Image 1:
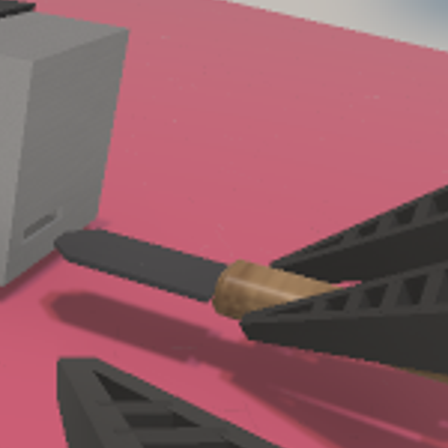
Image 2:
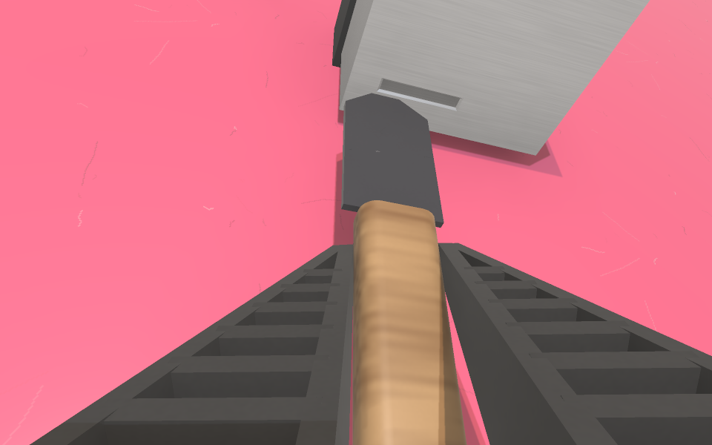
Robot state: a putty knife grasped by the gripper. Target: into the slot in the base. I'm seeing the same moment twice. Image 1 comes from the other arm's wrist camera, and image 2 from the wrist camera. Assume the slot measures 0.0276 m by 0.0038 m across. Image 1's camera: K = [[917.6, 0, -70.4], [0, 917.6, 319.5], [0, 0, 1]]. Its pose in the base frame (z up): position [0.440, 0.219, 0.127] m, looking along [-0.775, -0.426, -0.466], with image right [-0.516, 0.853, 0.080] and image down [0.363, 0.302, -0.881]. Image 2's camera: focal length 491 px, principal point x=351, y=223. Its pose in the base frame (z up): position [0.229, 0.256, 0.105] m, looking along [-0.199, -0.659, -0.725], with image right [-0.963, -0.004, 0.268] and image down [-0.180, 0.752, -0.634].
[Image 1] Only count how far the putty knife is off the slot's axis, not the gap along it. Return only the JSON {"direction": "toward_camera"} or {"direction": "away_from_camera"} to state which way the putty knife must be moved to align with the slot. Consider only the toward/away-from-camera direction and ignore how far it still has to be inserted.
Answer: {"direction": "away_from_camera"}
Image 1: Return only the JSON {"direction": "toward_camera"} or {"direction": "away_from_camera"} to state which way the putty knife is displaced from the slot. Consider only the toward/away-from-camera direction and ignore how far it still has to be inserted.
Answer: {"direction": "toward_camera"}
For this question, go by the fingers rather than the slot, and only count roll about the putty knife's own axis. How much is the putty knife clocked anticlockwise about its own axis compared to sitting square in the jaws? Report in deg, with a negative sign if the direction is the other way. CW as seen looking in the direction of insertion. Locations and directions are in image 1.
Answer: -17
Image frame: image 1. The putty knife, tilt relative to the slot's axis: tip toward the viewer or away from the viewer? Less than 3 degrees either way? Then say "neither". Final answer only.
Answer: neither
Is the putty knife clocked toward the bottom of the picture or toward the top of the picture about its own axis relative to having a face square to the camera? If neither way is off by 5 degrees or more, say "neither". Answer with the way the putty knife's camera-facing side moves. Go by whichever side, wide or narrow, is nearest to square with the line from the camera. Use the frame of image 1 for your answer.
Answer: down
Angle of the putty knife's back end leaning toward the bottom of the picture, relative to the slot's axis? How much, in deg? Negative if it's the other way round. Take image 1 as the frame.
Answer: 0
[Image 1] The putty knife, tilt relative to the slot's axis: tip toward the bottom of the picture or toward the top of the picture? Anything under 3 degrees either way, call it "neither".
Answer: neither
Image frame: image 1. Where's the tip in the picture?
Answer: x=59, y=237
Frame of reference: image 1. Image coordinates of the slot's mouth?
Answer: x=43, y=224
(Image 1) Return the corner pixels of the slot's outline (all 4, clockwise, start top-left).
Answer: x=25, y=231, x=61, y=207, x=59, y=217, x=23, y=242
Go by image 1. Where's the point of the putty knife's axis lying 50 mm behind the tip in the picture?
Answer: x=222, y=284
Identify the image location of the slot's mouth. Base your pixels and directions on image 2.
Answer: x=420, y=94
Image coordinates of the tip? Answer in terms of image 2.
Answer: x=385, y=97
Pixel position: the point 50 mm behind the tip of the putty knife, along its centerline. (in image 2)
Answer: x=393, y=217
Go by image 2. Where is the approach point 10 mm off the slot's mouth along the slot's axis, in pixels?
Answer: x=423, y=112
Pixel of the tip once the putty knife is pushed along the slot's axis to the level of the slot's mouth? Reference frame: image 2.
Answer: x=383, y=77
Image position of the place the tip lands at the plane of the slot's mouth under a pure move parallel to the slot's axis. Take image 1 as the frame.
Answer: x=25, y=227
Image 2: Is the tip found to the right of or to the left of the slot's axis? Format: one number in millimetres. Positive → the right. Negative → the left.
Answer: -11.3
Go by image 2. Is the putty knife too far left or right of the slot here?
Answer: left
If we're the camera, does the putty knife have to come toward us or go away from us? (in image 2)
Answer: away from us
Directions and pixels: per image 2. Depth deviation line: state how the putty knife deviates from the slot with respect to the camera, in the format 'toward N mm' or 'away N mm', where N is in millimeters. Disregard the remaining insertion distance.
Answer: toward 8.8 mm
